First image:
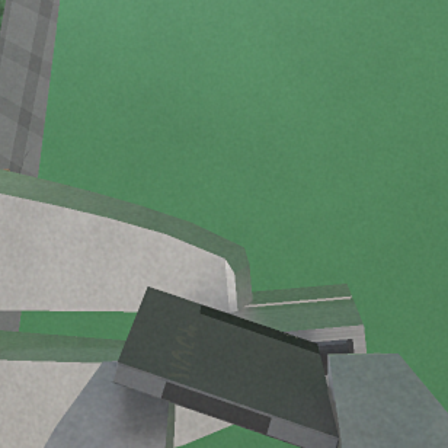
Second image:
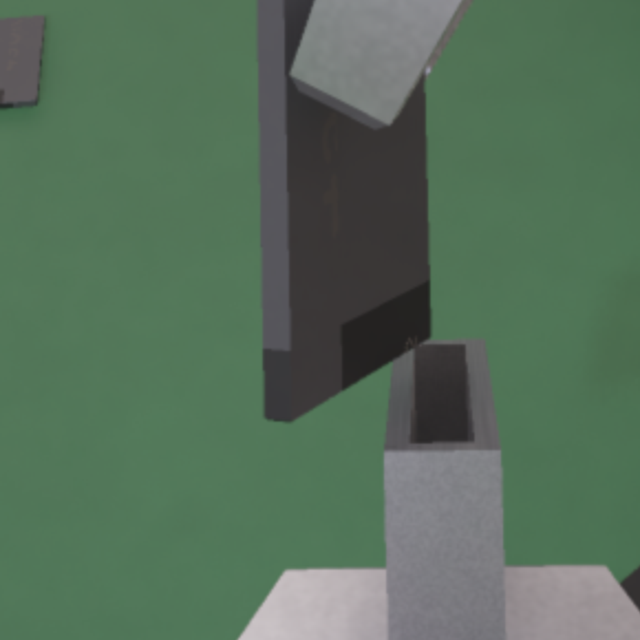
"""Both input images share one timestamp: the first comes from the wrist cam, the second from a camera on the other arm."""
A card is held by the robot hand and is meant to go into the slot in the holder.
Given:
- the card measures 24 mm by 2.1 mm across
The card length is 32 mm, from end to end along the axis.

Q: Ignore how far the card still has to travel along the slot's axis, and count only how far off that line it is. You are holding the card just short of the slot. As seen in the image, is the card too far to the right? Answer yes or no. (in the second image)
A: No

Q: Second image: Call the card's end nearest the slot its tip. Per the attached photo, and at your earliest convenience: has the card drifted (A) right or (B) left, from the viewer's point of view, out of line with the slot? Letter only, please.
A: B

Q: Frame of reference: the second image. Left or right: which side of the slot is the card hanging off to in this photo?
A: left

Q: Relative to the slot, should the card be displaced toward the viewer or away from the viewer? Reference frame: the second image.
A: Away from the viewer

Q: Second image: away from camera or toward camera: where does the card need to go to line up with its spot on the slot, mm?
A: away from camera, 3.1 mm

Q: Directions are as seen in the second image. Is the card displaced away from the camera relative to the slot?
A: No
